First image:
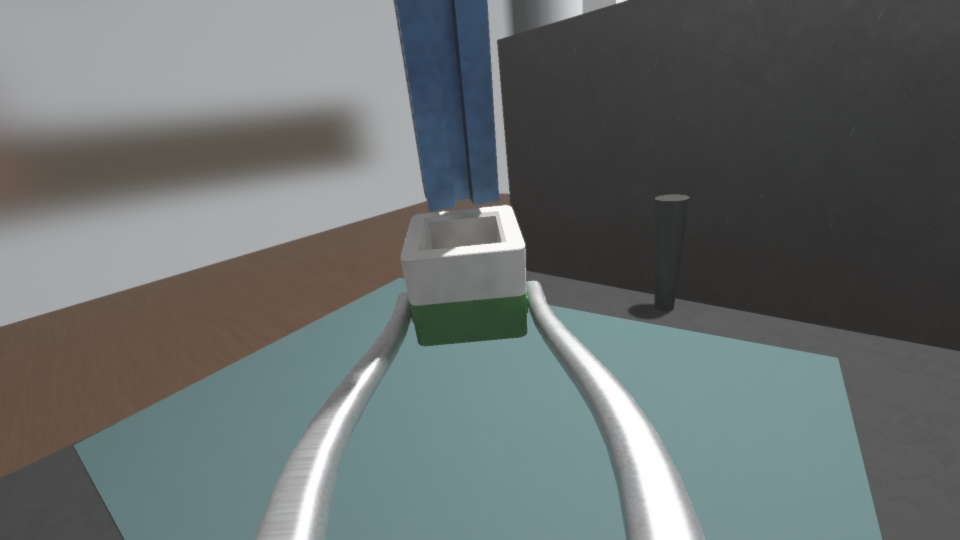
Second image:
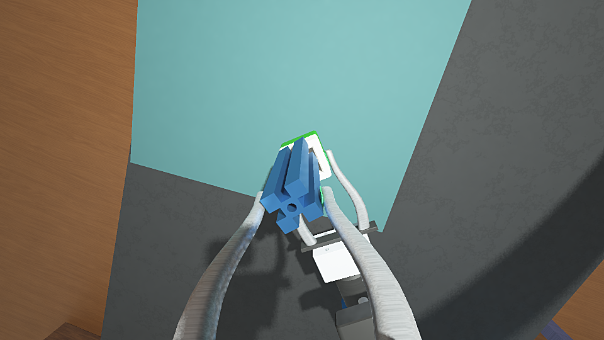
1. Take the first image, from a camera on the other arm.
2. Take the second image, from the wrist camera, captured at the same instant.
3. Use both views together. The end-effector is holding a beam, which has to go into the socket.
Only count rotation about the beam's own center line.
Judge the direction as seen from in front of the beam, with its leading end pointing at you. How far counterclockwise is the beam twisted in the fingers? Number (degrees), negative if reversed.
-28

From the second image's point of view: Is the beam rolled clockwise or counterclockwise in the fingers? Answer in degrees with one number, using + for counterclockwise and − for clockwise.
28

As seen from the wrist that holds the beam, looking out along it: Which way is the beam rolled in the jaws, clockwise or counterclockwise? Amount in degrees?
Counterclockwise, 28 degrees
